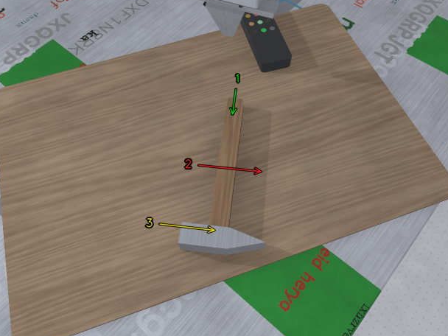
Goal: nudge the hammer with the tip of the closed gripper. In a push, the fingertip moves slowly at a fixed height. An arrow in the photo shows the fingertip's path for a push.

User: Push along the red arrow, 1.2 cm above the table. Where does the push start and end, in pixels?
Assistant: From (198, 165) to (260, 171)

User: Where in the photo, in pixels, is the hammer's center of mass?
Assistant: (216, 229)

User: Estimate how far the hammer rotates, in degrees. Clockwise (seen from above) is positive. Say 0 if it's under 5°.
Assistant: 36
